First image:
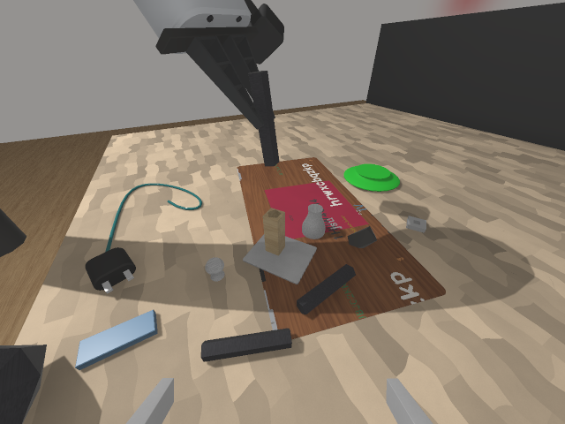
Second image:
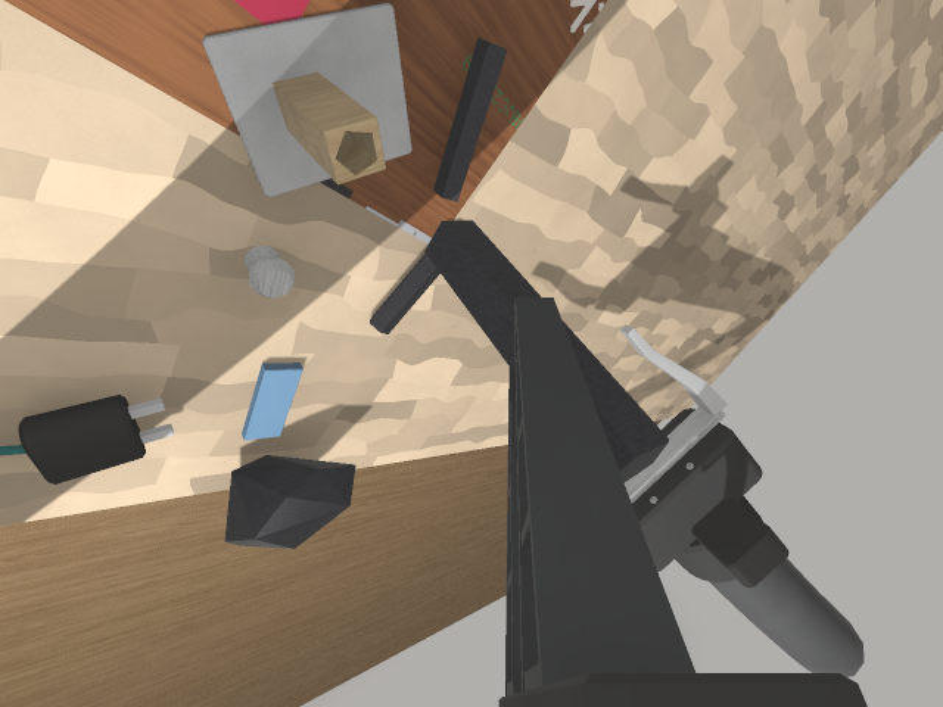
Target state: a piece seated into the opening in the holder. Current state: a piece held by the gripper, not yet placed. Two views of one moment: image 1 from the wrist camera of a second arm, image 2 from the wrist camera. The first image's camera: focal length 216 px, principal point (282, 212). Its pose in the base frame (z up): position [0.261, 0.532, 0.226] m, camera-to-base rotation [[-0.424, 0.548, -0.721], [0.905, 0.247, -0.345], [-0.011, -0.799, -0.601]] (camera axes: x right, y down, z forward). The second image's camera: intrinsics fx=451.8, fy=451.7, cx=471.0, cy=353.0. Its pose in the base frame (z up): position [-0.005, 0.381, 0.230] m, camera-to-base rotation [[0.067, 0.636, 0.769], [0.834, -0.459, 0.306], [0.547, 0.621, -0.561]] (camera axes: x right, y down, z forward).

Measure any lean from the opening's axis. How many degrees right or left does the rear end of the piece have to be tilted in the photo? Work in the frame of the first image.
6° right.
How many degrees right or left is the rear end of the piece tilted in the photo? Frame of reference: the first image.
6° left.
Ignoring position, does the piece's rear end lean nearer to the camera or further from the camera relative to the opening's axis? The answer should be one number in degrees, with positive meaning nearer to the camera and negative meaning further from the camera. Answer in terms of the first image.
1
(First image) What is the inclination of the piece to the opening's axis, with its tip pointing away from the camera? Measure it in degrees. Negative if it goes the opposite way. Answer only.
1
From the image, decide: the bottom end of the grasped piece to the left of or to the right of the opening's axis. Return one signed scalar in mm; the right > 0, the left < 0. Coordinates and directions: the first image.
-0.7
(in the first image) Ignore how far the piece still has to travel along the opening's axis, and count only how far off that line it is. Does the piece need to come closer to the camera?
No.
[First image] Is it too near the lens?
Yes
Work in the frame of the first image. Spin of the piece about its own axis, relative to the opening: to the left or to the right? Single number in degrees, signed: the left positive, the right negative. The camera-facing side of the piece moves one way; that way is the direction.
0
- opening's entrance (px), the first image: (274, 213)
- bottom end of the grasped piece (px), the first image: (271, 163)
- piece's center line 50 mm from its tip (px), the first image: (263, 112)
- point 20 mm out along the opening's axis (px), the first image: (273, 200)
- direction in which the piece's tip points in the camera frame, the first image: [0.11, 0.78, 0.61]
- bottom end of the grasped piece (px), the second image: (450, 241)
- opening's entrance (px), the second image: (357, 152)
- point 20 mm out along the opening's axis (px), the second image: (380, 173)
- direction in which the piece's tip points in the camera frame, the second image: [-0.48, -0.69, 0.54]
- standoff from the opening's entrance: 67.1 mm
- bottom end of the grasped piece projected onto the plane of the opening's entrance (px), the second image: (358, 155)
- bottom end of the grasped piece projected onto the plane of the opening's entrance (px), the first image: (273, 214)
